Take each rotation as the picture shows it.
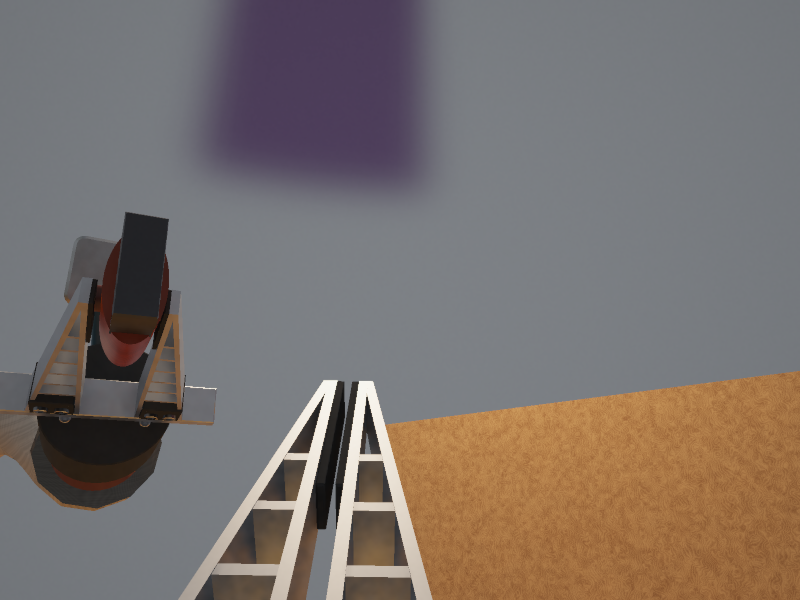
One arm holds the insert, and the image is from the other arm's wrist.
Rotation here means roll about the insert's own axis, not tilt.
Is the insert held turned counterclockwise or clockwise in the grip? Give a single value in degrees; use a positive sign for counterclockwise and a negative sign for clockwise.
2
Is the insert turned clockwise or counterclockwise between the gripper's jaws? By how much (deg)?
Counterclockwise, 2 degrees
